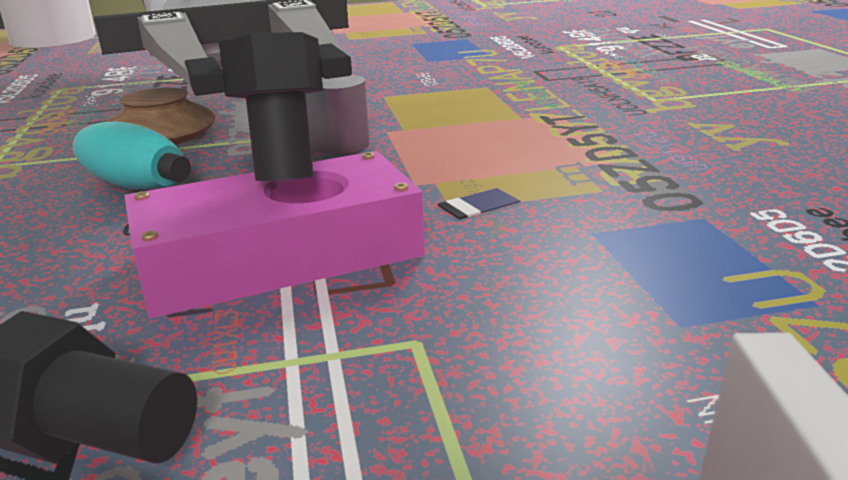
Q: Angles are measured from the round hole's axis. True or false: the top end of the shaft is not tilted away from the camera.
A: False
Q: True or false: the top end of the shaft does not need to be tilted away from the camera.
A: True
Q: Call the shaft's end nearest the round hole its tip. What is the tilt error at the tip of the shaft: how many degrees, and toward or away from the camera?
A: 19° toward the camera
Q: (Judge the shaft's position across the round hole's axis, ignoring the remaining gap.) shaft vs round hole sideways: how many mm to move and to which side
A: 7.1 mm, right
